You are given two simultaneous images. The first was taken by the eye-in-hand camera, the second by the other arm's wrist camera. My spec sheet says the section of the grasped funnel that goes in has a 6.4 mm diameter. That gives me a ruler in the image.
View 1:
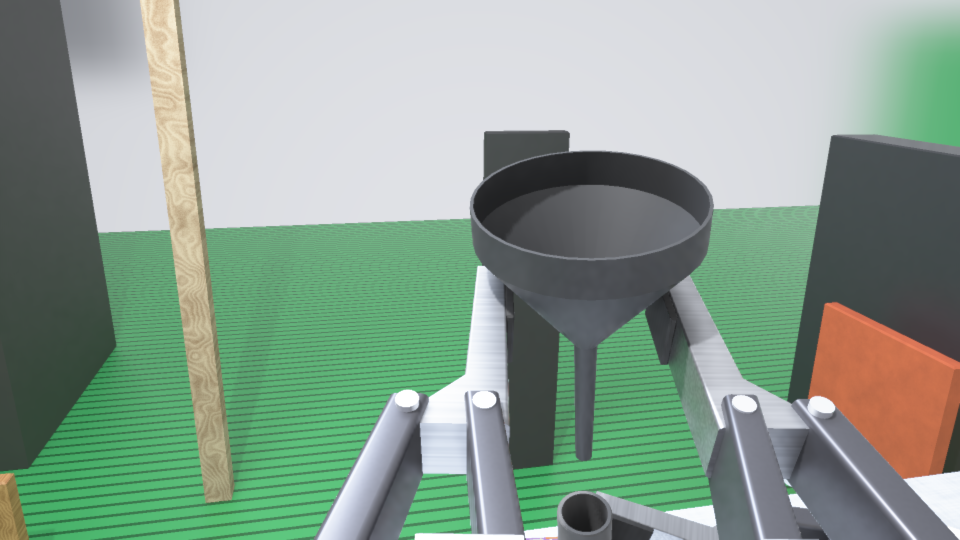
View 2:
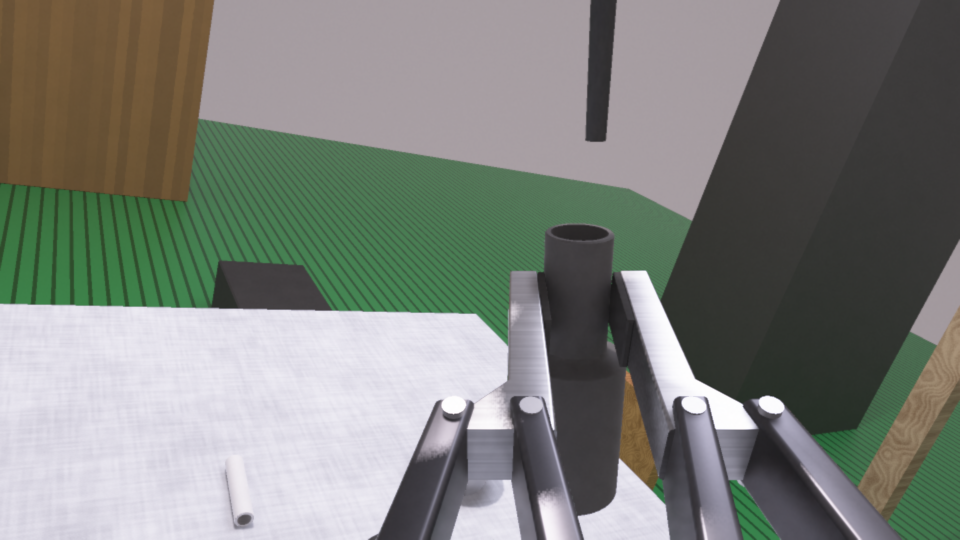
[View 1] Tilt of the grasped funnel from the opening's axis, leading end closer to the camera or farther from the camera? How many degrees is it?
0.0°
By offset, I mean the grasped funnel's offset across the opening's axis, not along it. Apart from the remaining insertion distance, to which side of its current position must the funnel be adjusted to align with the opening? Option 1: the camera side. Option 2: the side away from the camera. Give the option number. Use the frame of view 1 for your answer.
1
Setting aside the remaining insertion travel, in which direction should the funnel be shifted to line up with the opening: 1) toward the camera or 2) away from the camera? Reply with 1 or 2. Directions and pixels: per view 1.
1
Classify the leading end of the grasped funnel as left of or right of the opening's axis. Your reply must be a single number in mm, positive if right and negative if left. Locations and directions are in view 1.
-0.6
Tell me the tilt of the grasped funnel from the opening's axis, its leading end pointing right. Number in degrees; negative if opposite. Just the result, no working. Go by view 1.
-0.2
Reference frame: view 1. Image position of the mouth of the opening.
(584, 512)
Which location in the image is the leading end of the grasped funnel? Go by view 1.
(583, 454)
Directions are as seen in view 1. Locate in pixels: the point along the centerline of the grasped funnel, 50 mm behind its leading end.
(586, 326)
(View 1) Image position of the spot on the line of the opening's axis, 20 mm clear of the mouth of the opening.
(585, 470)
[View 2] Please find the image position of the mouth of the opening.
(579, 232)
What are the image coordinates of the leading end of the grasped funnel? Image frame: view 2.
(595, 140)
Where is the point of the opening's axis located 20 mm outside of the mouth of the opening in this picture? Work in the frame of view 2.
(583, 154)
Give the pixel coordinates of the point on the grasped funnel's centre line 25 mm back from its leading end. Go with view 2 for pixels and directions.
(601, 33)
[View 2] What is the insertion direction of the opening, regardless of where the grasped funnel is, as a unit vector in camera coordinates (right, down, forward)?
[0.00, 0.94, 0.34]
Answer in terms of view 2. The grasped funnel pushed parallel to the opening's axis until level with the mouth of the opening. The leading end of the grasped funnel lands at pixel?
(590, 231)
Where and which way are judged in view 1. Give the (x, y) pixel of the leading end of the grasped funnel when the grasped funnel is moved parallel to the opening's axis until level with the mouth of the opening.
(582, 504)
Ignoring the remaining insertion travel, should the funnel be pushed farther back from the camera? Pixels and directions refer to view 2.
No.
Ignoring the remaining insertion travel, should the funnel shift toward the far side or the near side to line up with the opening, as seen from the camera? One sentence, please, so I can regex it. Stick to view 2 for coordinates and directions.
It should shift toward the near side.
